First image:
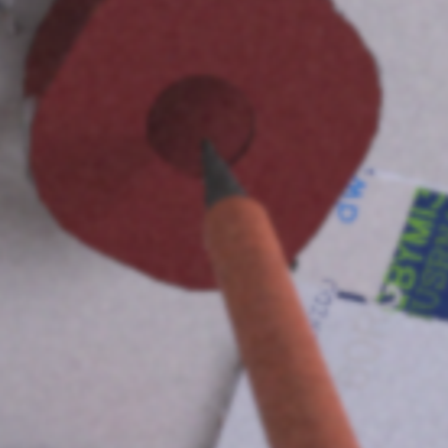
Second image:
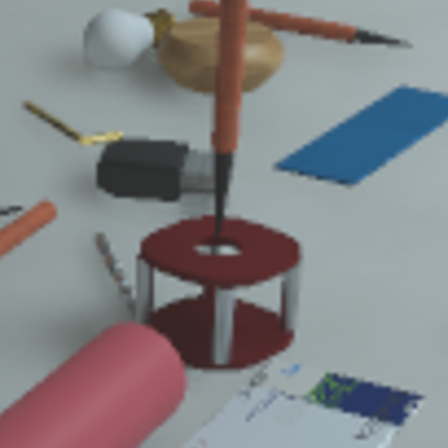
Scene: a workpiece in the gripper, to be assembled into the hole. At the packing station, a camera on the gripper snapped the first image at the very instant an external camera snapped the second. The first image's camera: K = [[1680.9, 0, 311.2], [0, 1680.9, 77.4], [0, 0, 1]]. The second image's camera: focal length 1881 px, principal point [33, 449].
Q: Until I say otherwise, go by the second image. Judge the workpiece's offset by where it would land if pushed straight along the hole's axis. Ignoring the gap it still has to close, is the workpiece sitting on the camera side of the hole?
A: Yes
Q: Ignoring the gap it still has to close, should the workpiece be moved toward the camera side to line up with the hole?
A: No
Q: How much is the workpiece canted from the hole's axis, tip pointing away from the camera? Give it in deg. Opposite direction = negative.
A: 0.0
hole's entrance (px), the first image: [200, 126]
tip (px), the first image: [204, 142]
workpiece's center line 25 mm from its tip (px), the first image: [235, 226]
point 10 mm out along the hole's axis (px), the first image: [211, 156]
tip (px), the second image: [218, 235]
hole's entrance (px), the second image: [217, 245]
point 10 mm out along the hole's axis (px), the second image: [219, 210]
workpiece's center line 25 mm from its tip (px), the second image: [224, 147]
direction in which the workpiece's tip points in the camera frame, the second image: [-0.02, 0.87, 0.49]
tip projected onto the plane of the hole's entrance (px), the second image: [217, 246]
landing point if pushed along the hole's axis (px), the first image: [201, 133]
